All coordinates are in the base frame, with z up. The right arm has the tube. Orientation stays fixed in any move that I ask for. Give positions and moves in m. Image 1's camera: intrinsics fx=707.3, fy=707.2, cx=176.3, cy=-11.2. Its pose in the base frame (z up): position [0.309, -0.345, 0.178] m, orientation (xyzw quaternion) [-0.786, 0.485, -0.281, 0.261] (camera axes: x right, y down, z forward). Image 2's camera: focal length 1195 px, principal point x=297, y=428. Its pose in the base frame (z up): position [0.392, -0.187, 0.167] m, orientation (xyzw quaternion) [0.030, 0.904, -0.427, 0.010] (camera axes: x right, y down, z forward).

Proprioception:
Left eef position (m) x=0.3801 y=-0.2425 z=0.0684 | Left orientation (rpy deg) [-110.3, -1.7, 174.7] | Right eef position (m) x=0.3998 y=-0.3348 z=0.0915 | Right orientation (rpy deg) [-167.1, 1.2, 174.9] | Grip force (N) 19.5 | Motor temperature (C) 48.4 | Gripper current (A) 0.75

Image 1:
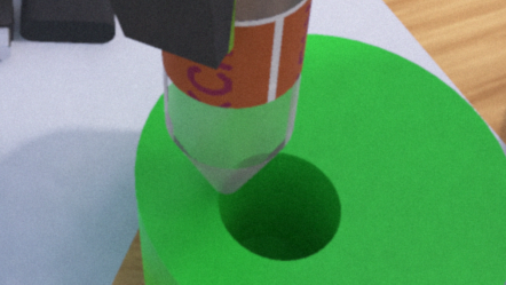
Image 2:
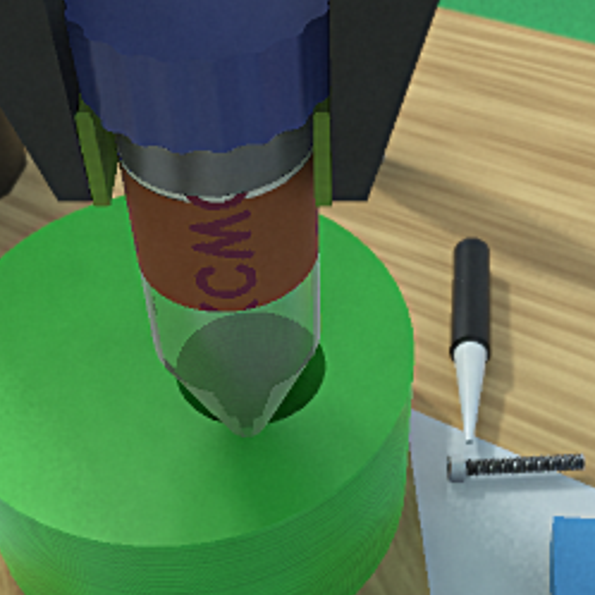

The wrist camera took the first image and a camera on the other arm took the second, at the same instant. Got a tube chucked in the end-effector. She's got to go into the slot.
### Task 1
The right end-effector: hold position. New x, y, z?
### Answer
x=0.3998 y=-0.3348 z=0.0915
